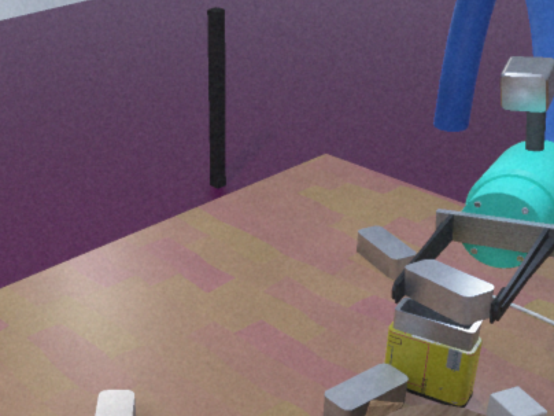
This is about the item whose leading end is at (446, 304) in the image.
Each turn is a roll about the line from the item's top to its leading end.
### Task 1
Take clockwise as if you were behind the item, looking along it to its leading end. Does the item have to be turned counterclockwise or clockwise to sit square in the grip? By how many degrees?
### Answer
28.4 deg counterclockwise
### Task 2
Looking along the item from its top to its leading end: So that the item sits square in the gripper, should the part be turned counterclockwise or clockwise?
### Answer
counterclockwise
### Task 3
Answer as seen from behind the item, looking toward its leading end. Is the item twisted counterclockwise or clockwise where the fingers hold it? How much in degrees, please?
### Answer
28.4 deg clockwise
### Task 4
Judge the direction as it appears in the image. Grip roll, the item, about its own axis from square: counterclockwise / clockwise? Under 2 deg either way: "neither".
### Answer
clockwise
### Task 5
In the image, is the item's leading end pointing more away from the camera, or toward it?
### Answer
away
